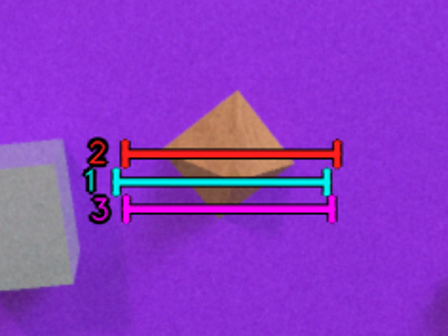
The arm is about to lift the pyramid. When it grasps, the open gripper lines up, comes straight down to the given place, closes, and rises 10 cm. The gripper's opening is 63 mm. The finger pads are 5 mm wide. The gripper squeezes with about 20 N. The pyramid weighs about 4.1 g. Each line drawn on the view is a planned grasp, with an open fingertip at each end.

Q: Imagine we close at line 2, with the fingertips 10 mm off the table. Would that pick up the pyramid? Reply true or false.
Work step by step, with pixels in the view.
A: Open fingertips: (125, 153) and (337, 154)
Way in: clear.
The fingers overlap it by 10 mm from their tips.
They meet a corner or a slope.
That's too steep for friction to hold.
Answer: false
